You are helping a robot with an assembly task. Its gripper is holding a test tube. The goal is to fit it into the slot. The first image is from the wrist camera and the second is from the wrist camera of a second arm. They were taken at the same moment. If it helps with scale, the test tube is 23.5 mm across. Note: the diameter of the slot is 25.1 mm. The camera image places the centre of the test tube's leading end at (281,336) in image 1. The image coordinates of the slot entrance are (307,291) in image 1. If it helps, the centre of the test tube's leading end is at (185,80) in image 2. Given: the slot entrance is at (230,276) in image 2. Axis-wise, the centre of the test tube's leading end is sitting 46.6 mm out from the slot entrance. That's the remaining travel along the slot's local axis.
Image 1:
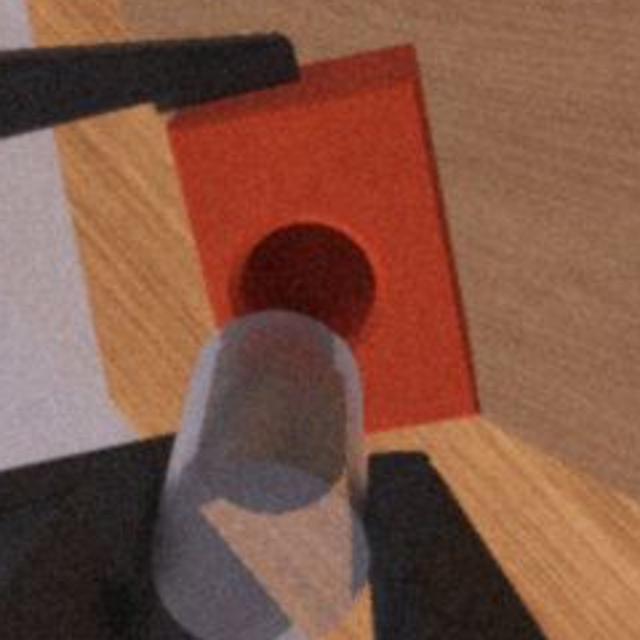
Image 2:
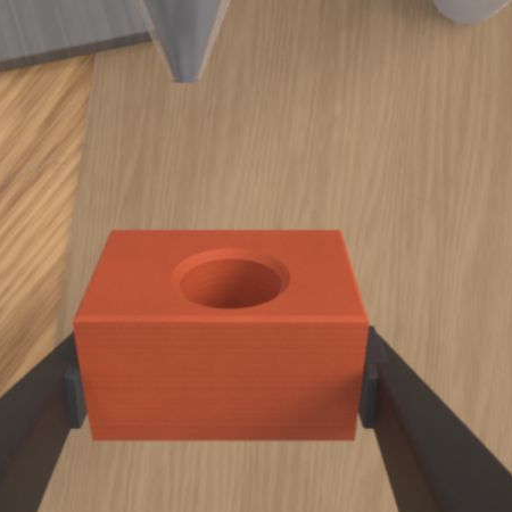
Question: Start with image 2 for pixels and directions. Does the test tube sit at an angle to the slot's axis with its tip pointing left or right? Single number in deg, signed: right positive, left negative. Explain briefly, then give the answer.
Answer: Tip at (185,80)
10 mm back along its center line: (183,28)
If it were straight, that would be at (183,29)
The difference has a component of 0.4 px right
At about 5.03 px/mm, that's 0.4 / 5.03 = 0.1 mm
Its rear end leans asin(0.1 / 10) = 1° that way, so its tip points left
So: -1
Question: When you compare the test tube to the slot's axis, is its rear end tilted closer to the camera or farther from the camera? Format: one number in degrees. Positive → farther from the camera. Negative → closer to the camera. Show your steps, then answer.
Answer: Tip at (185,80)
10 mm back along its center line: (183,28)
If it were straight, that would be at (183,29)
The difference has a component of 0.3 px farther from the camera
At about 0.82 px/mm, that's 0.3 / 0.82 = 0.4 mm
Its rear end leans asin(0.4 / 10) = 2° that way, so its tip points closer to the camera
So: 2
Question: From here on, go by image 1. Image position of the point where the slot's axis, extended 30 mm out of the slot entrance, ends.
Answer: (297,351)
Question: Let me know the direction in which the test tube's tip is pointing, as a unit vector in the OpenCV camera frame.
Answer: [0.00, -0.36, 0.93]
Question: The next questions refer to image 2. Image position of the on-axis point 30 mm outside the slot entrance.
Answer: (229,158)
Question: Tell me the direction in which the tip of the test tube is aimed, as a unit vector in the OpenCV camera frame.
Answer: [-0.01, 0.88, 0.47]
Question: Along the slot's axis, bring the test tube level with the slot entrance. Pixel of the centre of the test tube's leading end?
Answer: (194,275)
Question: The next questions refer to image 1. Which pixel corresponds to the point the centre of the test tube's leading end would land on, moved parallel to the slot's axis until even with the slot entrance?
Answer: (300,245)
